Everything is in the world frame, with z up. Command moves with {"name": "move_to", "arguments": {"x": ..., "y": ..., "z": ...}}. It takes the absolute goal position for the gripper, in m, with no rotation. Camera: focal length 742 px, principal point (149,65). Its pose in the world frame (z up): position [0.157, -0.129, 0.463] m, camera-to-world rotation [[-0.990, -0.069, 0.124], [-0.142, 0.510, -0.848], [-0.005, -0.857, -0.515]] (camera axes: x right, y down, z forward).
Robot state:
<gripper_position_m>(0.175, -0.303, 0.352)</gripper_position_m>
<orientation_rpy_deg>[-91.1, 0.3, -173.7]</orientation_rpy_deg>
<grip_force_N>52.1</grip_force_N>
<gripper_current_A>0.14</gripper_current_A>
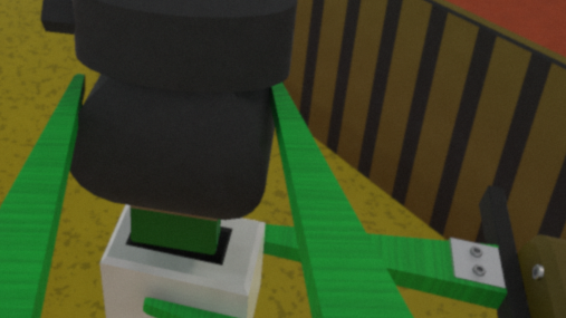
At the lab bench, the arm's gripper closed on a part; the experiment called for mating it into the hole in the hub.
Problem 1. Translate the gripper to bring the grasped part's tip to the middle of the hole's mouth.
{"name": "move_to", "arguments": {"x": 0.175, "y": -0.311, "z": 0.345}}
